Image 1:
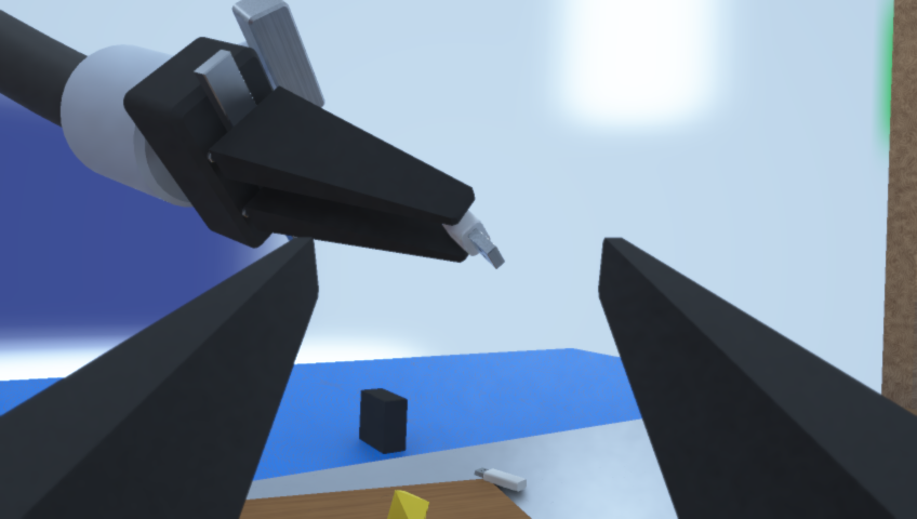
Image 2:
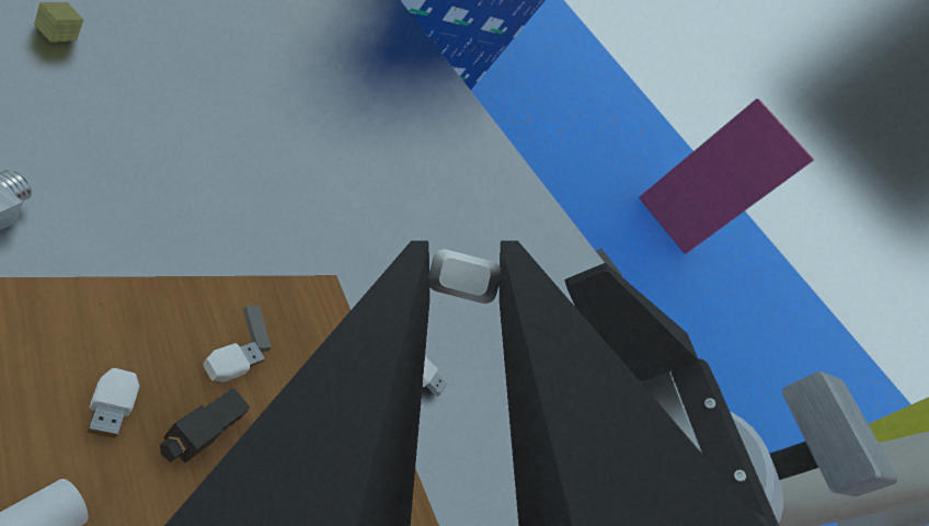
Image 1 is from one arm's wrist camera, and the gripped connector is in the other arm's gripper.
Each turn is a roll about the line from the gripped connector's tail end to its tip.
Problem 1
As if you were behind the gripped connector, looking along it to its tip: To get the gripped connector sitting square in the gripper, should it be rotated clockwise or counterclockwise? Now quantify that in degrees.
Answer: 15° counterclockwise
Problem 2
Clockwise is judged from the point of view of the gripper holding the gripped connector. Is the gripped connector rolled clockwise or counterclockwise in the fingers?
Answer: Clockwise
